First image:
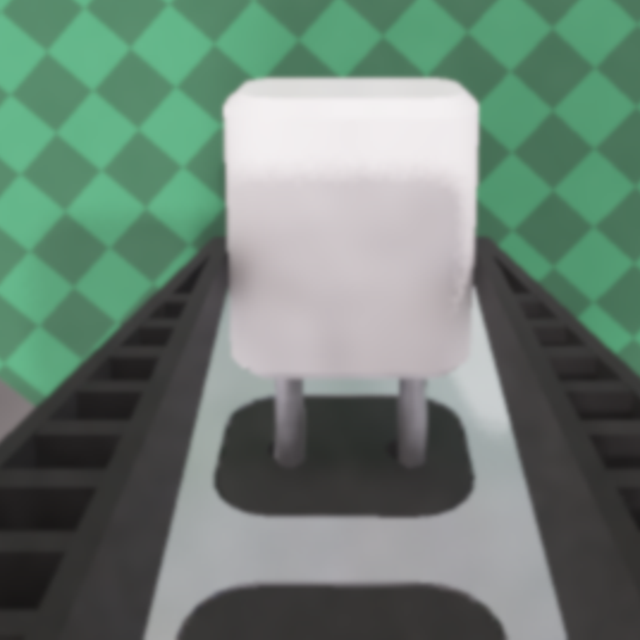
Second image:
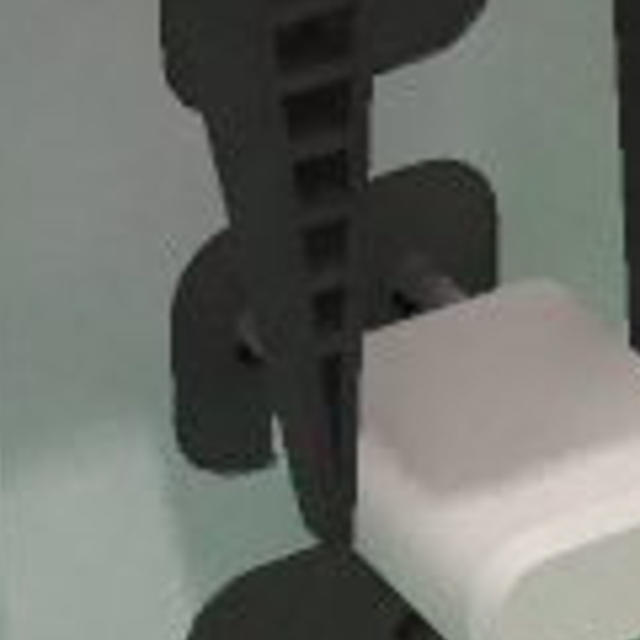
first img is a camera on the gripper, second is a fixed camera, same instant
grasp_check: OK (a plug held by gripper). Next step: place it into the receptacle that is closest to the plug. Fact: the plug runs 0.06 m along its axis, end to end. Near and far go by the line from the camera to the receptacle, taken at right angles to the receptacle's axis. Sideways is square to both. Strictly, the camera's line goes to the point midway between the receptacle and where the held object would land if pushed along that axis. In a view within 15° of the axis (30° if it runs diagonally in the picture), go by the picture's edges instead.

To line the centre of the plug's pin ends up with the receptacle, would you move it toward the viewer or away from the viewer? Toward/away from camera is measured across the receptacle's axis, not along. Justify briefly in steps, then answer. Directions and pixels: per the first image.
The first image: tip at (350, 461), receptacle at (344, 449)
The second image: tip at (329, 294), receptacle at (337, 318)
Let g be the gap along the axis, d the offset away from the first image's camera, and s the offset to the right in the first image
s ≈ 1.0 mm
In the first image it looks -1.8 mm out along the axis: 0.83 g + 0.56 d = -1.8
In the second image it looks -1.2 mm across the axis (down is positive): 0.61 d + 0.8 s = -1.2
Solving: g = 0.0 mm, d = -3.3 mm
So: away
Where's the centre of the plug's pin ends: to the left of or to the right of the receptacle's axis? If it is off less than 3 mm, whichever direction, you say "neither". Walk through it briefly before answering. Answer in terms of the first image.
Tip at (350, 461), receptacle at (344, 449)
Gap along the axis ≈ 0.1 mm
Pushed straight in, it lands at (350, 462)
Its miss has a component of 6.5 px to the right
Scale that way ≈ 6.3 px/mm
Offset = 6.5 / 6.3 = 1.0 mm
So: neither
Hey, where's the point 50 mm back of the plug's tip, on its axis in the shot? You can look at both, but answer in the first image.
(351, 154)
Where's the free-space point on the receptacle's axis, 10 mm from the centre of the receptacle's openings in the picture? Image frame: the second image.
(385, 362)
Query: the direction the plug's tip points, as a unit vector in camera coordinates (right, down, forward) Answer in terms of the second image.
[-0.51, -0.40, 0.76]
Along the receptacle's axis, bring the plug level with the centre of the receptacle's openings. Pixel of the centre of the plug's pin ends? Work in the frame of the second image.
(328, 294)
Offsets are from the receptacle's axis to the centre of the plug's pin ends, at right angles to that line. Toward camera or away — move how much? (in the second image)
3.3 mm away from the camera.
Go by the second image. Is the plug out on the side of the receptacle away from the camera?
No
